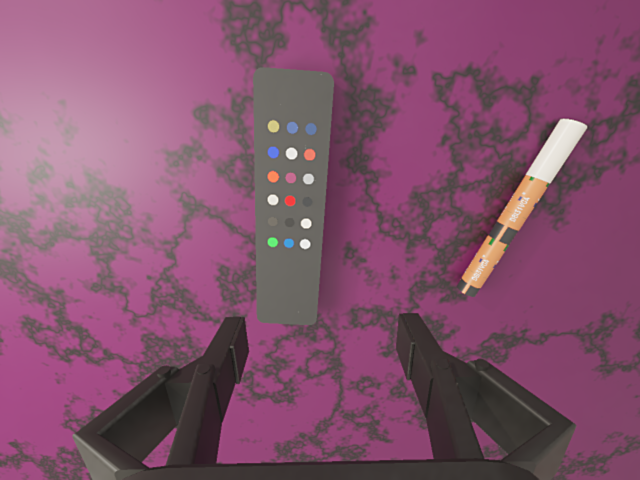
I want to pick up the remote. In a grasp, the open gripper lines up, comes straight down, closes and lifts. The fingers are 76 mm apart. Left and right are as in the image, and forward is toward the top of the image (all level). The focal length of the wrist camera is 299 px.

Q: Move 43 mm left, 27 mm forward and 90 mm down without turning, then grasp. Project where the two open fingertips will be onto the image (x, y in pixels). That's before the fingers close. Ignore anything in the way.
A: (212, 226) and (313, 224)

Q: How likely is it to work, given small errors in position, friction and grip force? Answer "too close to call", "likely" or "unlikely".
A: unlikely

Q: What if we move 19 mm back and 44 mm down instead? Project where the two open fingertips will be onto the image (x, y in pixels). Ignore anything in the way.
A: (264, 313) and (378, 310)

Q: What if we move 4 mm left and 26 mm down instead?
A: (250, 304) and (379, 302)

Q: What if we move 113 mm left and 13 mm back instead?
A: (32, 355) and (178, 352)

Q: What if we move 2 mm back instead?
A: (247, 337) and (396, 333)

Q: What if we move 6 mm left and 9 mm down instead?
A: (240, 323) and (381, 320)

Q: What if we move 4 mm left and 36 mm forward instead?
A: (232, 271) and (396, 268)

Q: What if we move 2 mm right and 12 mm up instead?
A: (245, 351) and (407, 347)

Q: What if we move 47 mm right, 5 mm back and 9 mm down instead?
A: (338, 329) and (478, 326)
